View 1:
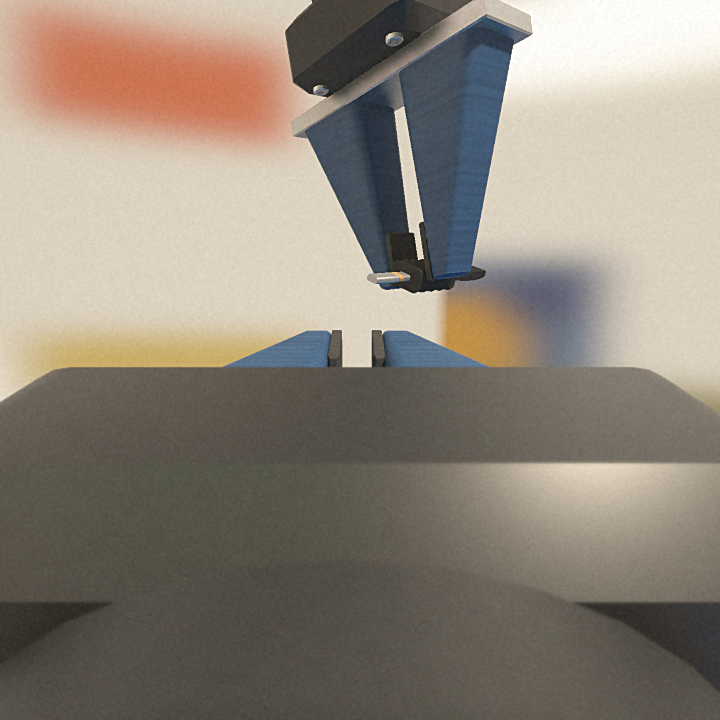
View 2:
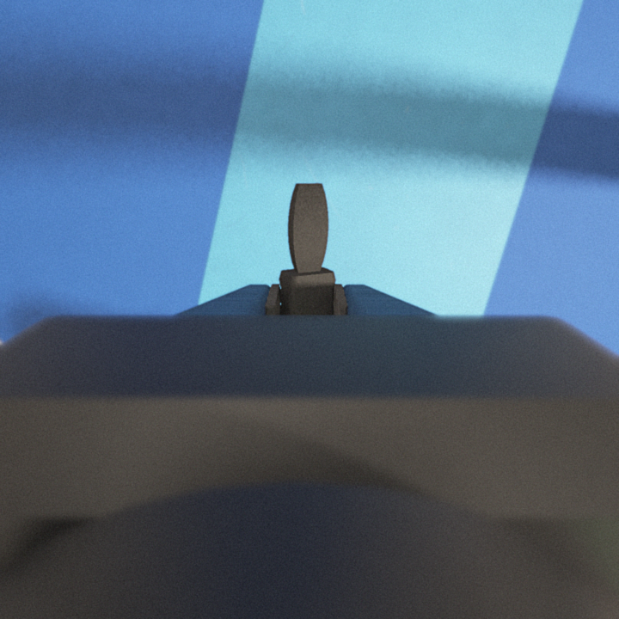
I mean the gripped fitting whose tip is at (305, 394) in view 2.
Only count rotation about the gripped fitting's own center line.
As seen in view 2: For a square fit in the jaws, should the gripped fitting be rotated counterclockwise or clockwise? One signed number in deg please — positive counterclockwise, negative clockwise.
-27
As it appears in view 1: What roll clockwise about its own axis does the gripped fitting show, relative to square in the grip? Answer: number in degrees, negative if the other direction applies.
27
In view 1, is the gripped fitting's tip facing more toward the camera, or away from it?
toward
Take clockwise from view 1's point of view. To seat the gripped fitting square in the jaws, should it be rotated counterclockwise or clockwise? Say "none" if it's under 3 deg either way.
counterclockwise
